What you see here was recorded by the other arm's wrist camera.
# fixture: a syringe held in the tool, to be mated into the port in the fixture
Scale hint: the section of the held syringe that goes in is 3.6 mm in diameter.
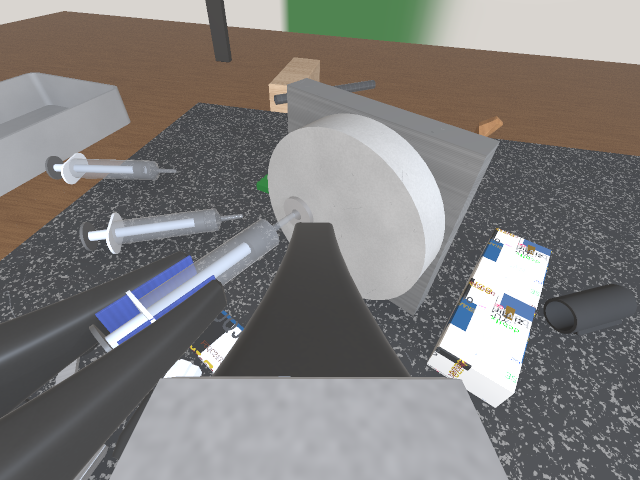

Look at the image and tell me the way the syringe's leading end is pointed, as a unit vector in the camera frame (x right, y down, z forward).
[0.65, -0.54, 0.53]
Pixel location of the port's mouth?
(296, 214)
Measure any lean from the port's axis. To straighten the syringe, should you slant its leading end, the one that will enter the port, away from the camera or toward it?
away
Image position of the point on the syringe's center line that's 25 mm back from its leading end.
(256, 241)
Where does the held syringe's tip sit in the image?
(293, 214)
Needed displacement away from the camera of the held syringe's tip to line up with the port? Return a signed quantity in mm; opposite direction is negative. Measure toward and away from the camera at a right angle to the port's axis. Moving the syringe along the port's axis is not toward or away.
-2.3
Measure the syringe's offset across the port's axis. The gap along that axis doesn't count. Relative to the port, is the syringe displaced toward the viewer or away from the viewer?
Away from the viewer
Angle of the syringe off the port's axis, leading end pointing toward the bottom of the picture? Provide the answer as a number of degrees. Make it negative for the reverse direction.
-1
